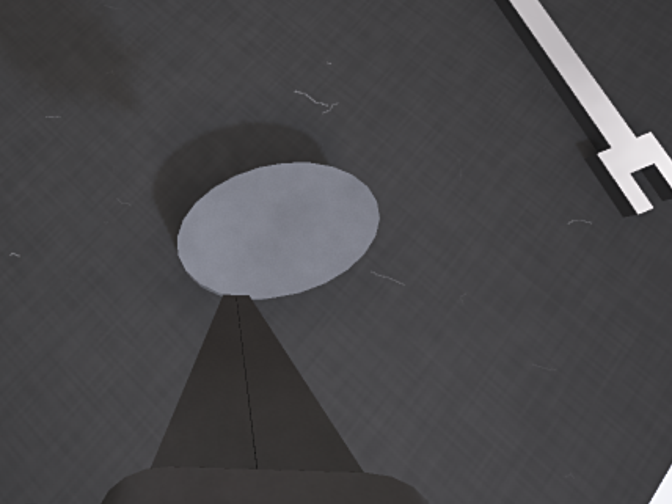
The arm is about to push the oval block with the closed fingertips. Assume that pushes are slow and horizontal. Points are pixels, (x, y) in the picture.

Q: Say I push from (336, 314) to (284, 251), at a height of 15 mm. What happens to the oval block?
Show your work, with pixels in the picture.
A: In the picture, it goes mostly up.
The center of mass is at (273, 233).
The push's line passes through the center of mass.
Pushing up, through the center of mass, slides it with almost no turn.
Answer: It slides along with almost no turn.
